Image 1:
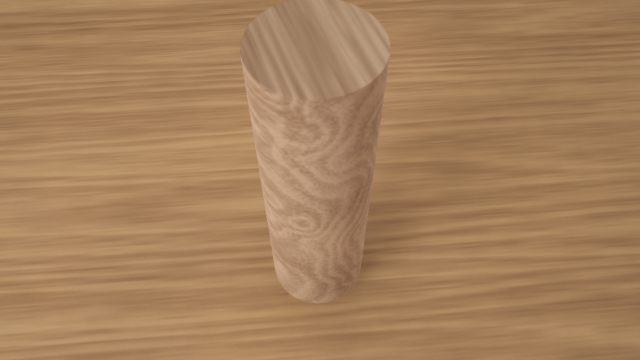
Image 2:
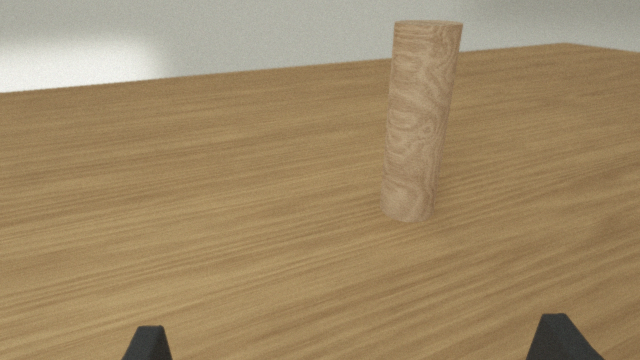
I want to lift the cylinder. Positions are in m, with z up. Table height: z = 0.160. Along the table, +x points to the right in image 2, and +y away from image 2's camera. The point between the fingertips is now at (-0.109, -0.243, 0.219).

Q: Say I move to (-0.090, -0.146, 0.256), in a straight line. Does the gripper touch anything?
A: No

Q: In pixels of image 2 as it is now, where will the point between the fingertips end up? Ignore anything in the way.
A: (382, 92)

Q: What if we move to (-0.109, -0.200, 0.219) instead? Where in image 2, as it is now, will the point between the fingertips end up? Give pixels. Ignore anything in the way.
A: (343, 240)
